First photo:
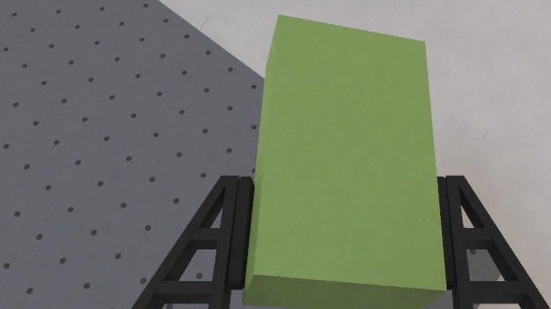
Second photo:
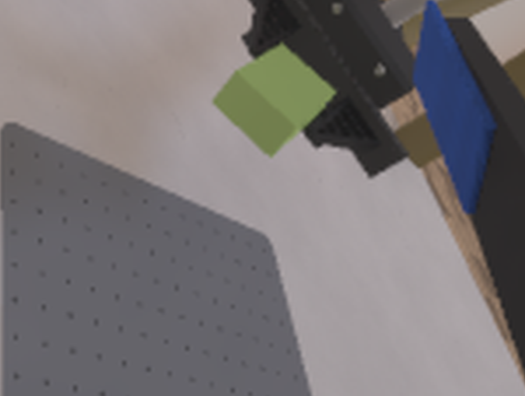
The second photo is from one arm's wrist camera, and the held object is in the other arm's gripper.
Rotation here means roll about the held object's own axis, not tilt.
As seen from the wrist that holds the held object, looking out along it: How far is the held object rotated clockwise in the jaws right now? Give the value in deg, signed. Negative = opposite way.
15

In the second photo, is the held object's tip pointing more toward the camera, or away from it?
Toward
